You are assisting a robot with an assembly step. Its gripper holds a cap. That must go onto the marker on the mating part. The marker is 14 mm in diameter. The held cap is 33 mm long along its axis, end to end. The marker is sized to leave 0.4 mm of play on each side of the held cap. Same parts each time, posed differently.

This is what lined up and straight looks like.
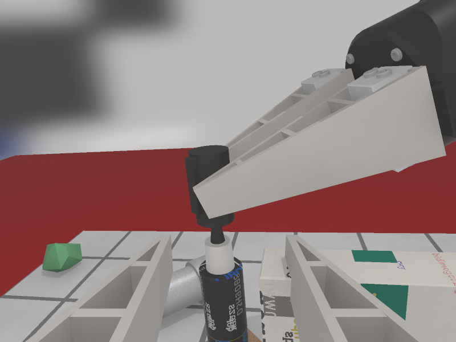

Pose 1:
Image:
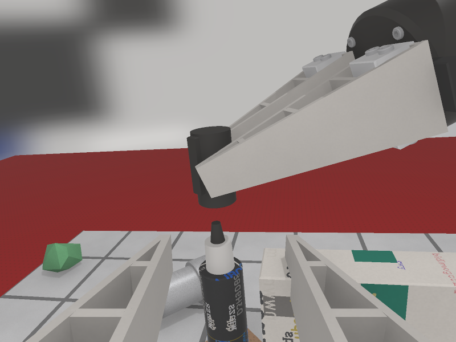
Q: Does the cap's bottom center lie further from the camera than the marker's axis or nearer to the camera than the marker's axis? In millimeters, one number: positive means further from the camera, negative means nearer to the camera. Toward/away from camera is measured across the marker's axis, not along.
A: 3

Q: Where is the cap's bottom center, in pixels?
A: (217,200)

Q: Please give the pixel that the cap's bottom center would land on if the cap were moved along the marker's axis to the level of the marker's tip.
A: (219,219)

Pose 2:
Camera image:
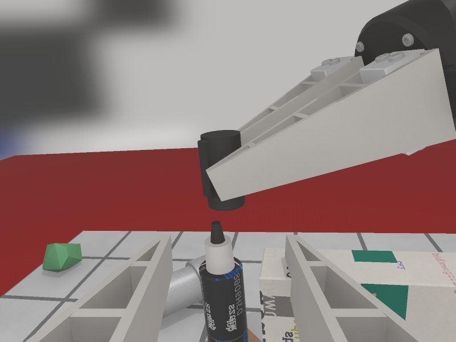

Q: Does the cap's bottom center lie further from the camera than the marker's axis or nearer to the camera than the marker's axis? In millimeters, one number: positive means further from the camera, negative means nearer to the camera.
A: 4

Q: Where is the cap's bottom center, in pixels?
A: (226,203)

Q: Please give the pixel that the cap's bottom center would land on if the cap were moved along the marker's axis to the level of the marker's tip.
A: (228,218)

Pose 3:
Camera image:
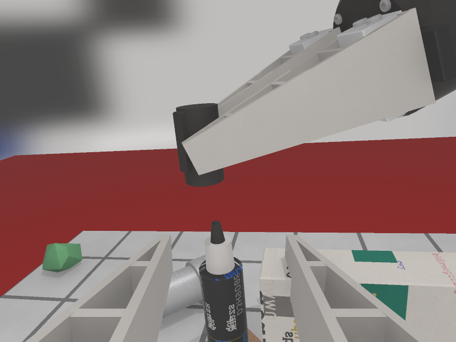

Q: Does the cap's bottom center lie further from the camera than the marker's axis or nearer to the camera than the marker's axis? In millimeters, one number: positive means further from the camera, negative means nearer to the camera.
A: 2

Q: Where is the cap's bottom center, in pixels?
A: (205,180)

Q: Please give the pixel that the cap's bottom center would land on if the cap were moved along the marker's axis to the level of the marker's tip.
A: (209,221)

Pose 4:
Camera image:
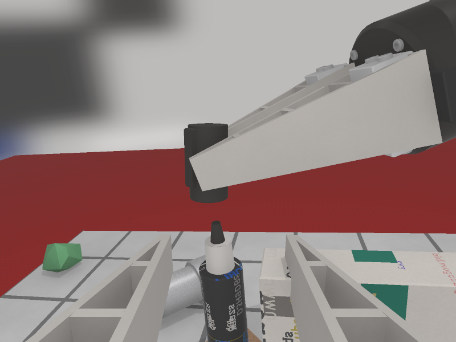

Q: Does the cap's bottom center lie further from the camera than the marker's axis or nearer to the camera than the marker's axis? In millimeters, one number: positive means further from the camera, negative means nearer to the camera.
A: 3

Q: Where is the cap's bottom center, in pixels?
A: (208,197)

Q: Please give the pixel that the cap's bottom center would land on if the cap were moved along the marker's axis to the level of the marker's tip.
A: (211,220)

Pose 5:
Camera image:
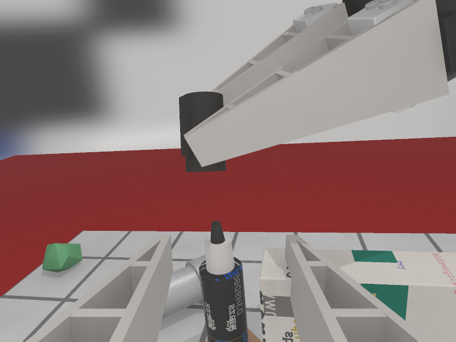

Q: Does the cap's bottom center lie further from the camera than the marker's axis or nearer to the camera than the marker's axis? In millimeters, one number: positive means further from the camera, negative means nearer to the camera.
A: 0

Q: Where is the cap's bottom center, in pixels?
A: (206,171)

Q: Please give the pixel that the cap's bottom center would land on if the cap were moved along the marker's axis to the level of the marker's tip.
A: (211,223)

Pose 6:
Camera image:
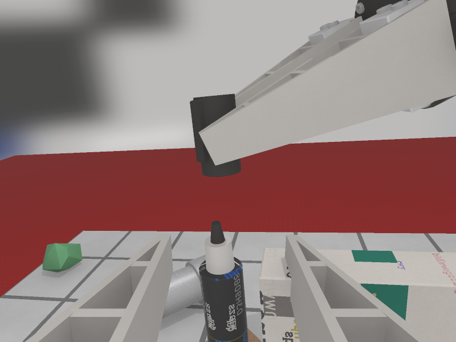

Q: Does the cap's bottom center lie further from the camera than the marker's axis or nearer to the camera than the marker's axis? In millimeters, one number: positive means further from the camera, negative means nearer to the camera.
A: 1

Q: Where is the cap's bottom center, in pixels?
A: (221,171)

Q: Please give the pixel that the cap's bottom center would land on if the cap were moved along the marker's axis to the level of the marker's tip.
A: (226,221)

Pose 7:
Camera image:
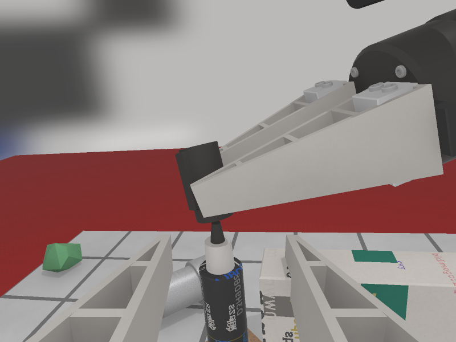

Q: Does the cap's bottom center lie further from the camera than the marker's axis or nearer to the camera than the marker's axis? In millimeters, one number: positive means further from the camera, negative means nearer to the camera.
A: -2

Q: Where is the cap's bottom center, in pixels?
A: (215,216)

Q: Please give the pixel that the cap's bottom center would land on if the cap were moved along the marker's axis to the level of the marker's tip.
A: (216,224)
